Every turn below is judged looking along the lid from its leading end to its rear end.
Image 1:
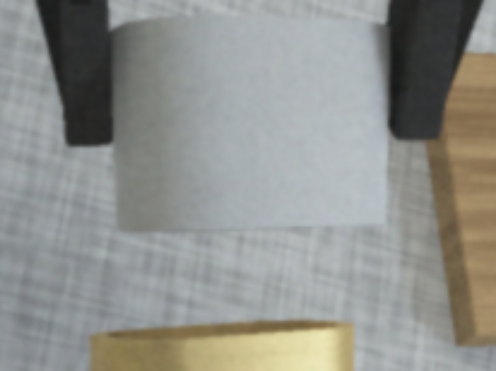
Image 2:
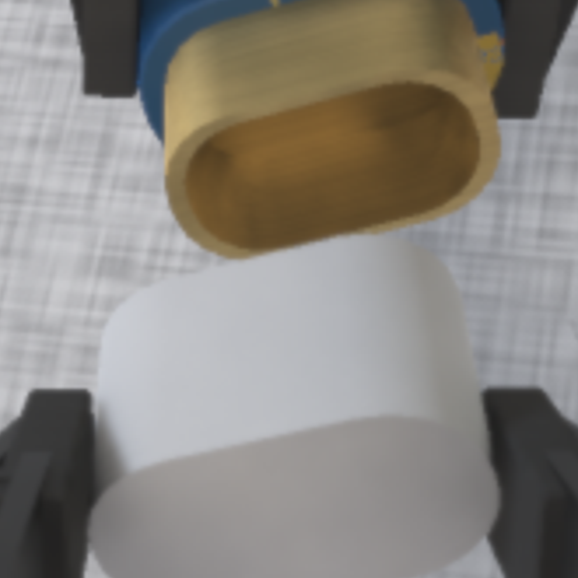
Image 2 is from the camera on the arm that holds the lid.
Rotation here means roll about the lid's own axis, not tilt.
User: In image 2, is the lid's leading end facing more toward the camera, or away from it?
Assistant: away
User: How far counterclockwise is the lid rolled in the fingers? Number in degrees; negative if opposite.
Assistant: -17.2
